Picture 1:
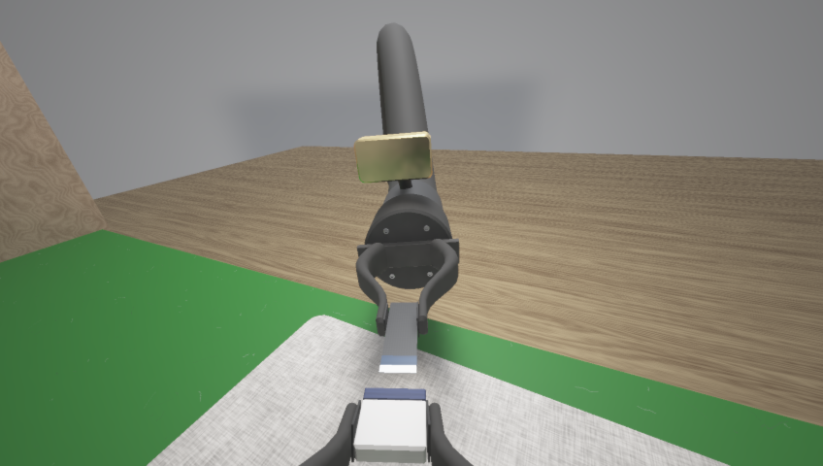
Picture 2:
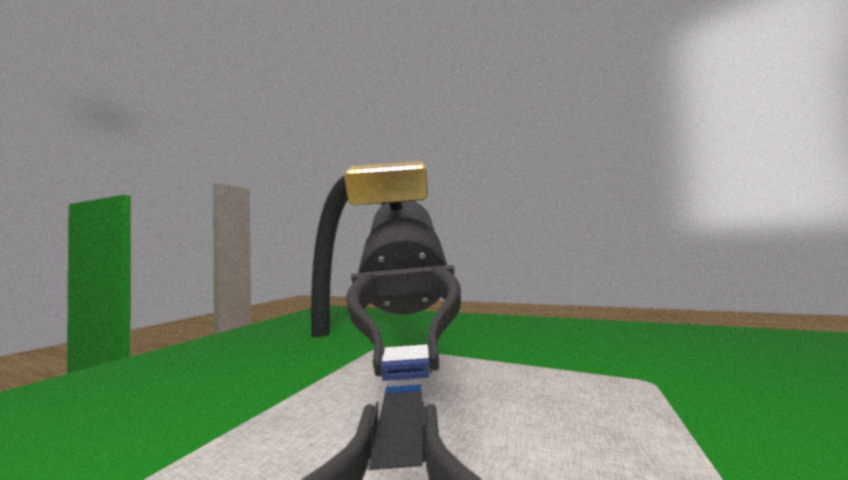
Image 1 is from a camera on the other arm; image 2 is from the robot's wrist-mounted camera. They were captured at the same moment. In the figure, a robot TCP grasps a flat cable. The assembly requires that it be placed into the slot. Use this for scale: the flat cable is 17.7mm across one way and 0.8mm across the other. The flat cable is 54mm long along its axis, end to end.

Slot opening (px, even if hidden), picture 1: x=395, y=395
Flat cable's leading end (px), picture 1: x=397, y=372
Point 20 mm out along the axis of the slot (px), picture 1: x=399, y=358
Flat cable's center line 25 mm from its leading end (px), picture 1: x=401, y=334
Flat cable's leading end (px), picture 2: x=404, y=382
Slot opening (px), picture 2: x=405, y=371
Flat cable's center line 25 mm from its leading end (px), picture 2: x=401, y=412
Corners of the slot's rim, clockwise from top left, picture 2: x=387, y=370, x=422, y=368, x=422, y=372, x=388, y=374
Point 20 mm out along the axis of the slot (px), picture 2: x=403, y=391
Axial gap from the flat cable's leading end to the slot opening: 11.4 mm
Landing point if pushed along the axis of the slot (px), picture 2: x=405, y=371
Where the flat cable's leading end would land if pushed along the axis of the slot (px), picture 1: x=395, y=395
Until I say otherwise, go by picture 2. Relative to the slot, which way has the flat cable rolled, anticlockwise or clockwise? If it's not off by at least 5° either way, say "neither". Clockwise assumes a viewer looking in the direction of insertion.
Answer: neither
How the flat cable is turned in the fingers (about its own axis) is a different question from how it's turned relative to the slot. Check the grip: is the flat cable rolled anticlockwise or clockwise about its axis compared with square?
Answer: Anticlockwise
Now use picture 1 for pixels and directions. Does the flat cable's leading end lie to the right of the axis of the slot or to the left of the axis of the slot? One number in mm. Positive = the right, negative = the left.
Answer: 0.0
